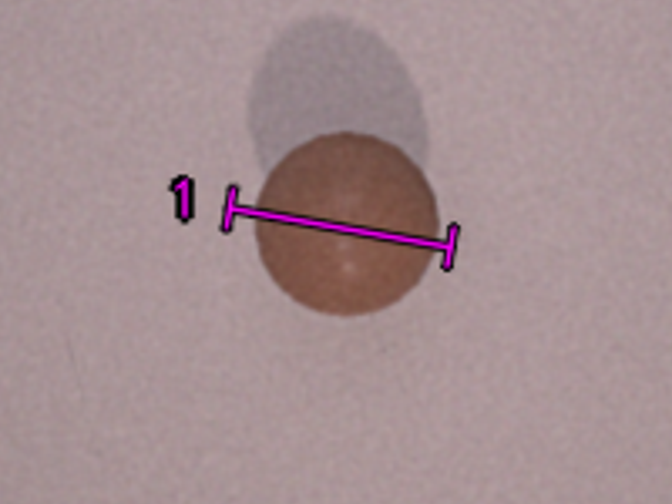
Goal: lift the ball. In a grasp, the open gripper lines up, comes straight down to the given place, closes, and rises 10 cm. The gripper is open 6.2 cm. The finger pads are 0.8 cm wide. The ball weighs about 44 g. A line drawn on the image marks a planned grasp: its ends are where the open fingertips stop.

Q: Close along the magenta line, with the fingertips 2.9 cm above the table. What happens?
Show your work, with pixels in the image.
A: Open fingertips: (229, 208) and (450, 247)
Way in: clear.
The fingers overlap it by 2.3 cm from their tips.
Width at the pads: 5.0 cm
Once gripped, the pads press on it about 10° from head-on.
Weight: about 44 g
Center of mass: (347, 224), 0.0 cm horizontally from the middle of where it's gripped
The pads can hold that.
Answer: It's held firmly, and lifts cleanly.
